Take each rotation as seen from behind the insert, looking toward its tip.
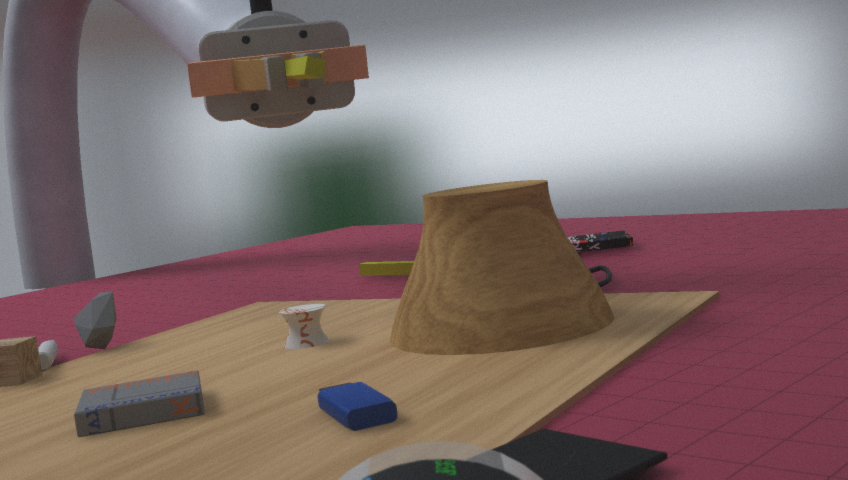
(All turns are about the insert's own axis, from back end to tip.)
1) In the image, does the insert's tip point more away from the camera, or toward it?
Toward
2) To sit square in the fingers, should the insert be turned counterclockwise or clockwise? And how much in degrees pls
Clockwise, 17°
